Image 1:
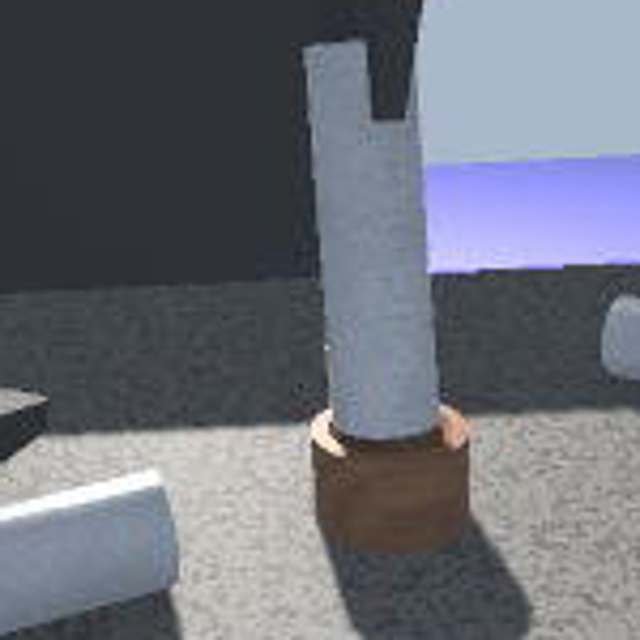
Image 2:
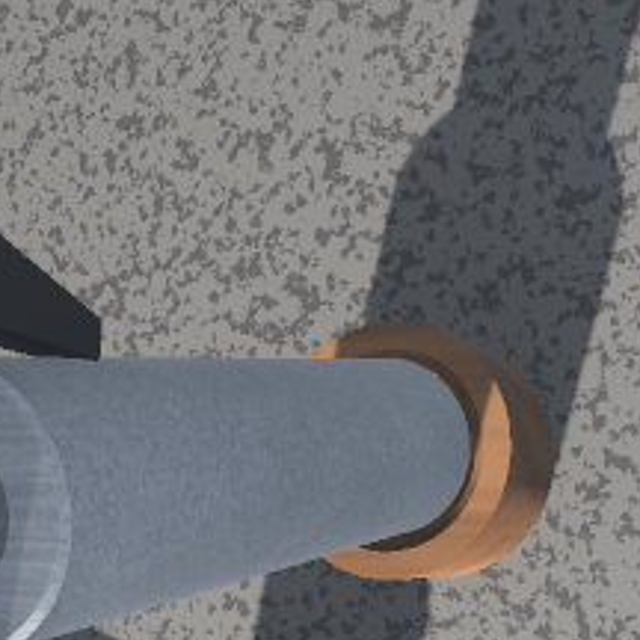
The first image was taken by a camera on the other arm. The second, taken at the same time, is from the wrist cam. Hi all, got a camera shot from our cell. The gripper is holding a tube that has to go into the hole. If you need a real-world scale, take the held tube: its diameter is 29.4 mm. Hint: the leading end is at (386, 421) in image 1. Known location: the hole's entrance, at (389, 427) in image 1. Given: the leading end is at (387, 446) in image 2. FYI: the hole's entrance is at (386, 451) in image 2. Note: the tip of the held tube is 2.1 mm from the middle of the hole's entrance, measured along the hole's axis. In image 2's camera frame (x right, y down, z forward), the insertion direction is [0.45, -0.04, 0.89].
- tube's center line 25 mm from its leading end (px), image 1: (380, 333)
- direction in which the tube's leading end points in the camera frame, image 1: [0.08, 0.99, 0.10]
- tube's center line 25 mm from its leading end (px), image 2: (320, 456)
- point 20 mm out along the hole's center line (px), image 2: (336, 441)
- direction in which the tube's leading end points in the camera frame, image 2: [0.46, -0.17, 0.87]
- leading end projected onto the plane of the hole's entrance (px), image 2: (392, 447)
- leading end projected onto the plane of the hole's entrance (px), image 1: (386, 428)

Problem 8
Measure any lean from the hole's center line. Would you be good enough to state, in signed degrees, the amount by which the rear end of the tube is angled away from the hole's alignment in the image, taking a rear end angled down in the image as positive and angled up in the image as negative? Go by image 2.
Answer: +7.8°

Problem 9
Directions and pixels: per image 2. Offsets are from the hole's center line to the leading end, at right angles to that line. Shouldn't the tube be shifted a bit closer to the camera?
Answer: No

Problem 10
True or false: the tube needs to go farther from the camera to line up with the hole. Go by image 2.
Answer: True
